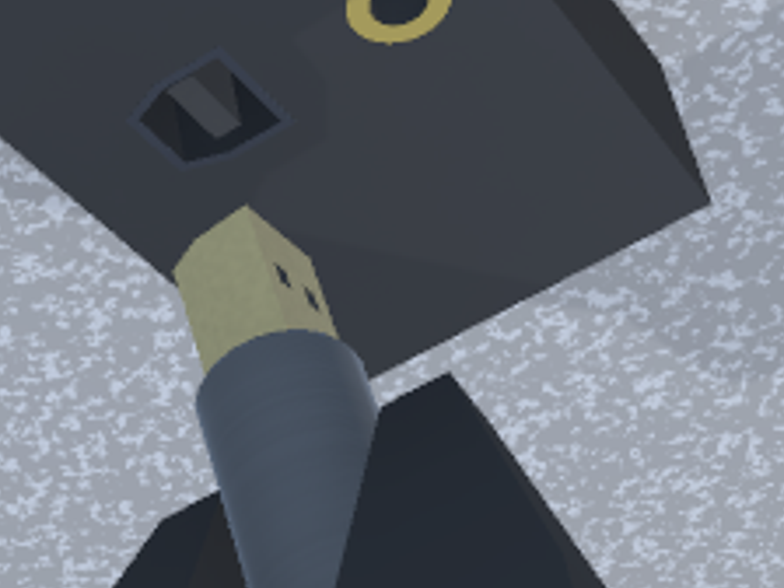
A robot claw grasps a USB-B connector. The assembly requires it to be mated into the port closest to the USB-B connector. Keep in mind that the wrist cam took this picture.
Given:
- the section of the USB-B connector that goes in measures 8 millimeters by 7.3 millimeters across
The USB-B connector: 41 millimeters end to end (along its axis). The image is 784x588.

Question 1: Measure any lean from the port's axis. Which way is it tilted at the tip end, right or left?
left

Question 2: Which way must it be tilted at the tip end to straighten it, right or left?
right

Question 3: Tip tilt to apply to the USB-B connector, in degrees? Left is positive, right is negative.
-6°

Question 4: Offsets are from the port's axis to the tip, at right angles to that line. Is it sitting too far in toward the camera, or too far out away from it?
Too far out away from it
